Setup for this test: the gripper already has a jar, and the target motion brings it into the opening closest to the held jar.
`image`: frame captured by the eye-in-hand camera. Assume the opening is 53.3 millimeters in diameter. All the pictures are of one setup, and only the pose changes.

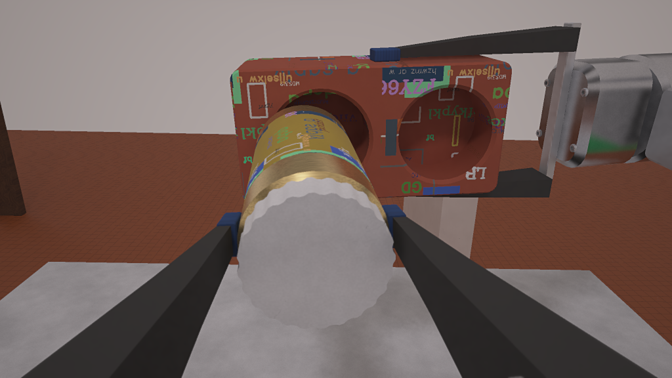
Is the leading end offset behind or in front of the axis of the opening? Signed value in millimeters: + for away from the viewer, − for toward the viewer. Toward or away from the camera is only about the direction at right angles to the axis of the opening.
4
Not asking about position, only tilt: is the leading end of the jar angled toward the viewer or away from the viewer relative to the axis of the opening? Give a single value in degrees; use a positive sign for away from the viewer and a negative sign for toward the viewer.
0
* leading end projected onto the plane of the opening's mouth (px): (303, 149)
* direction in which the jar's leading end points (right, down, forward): [-0.11, -0.38, 0.92]

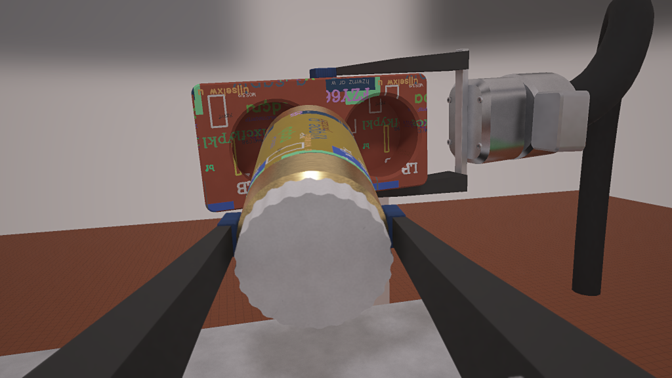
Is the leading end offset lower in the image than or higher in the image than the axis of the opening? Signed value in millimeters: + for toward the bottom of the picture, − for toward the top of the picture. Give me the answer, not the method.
-1
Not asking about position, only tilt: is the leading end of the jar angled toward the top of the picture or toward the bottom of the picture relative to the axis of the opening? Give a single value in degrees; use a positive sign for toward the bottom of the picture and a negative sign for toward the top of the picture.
-11
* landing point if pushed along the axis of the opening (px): (296, 144)
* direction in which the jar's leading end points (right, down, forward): [-0.07, -0.39, 0.92]

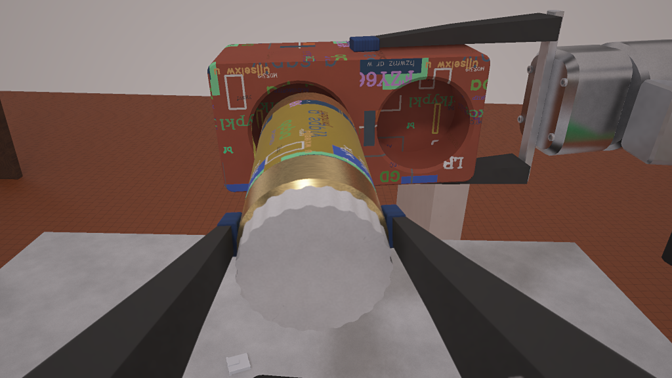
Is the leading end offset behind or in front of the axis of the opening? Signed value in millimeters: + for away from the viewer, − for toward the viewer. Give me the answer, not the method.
0
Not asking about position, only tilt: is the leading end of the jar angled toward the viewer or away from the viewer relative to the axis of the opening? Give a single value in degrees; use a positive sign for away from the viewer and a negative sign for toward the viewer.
0
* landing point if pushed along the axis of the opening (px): (308, 132)
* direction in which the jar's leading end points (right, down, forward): [-0.07, -0.46, 0.88]
